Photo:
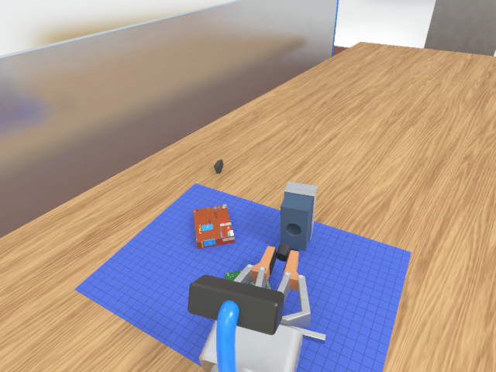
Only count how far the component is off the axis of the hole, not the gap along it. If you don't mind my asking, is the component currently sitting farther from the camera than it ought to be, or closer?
farther
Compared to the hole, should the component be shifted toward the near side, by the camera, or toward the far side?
Toward the near side, 3.0 mm.
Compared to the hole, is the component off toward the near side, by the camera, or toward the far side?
Toward the far side, 3.0 mm.
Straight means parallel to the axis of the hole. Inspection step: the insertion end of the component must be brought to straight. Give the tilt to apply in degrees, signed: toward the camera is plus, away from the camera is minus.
-11.3°
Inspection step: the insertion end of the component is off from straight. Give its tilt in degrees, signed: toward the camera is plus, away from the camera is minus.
11.3°
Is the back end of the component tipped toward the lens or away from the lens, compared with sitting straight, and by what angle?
Away from the lens, 11.3°
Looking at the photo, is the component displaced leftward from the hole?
Yes
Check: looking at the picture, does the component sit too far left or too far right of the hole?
Too far left
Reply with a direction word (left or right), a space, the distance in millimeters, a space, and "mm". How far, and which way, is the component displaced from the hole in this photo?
left 2.7 mm
